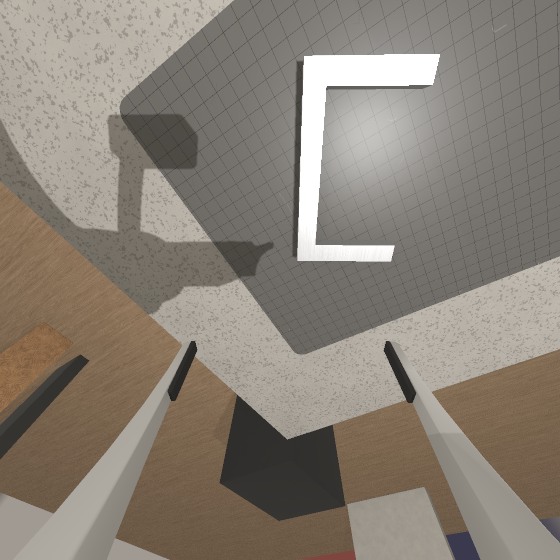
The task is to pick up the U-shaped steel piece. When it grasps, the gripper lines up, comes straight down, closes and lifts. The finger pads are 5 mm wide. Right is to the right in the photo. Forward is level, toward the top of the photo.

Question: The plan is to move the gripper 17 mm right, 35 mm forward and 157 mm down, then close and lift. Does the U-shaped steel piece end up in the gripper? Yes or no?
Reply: Yes

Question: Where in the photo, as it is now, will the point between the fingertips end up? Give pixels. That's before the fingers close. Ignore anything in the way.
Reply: (307, 190)

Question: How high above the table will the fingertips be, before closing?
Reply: 6 mm
